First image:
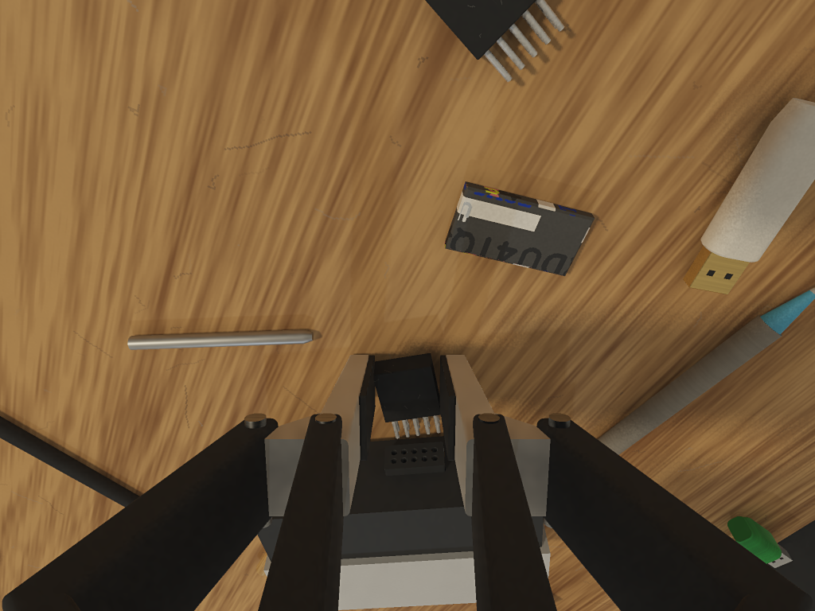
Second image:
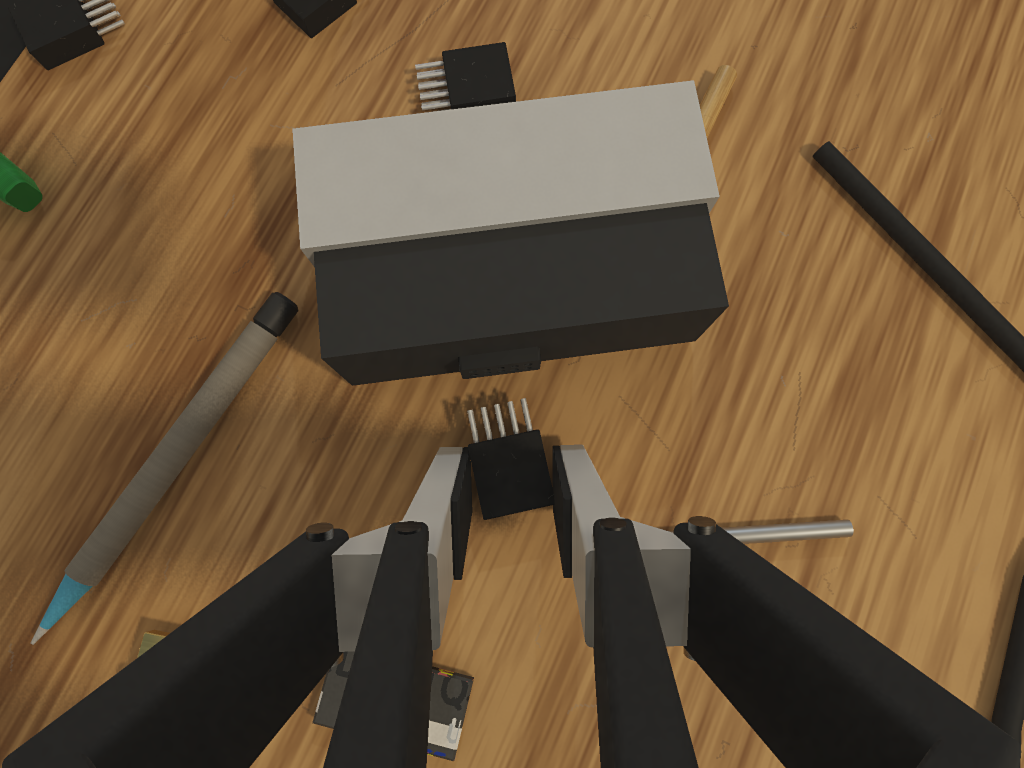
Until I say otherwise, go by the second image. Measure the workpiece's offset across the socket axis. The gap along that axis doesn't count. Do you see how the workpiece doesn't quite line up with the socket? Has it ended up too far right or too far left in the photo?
It's ended up too far left.
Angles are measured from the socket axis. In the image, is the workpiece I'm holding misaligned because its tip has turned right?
No
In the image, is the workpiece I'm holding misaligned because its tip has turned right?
No
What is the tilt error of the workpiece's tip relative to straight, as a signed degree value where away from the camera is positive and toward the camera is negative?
-8°
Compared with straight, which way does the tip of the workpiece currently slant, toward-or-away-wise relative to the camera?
Toward the camera
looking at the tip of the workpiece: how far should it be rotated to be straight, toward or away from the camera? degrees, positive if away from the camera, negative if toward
+8°
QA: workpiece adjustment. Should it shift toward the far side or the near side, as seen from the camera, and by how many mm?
Near side, 3.4 mm
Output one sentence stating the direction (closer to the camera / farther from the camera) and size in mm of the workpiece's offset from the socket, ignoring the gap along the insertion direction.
The workpiece is 3.4 mm farther from the camera.
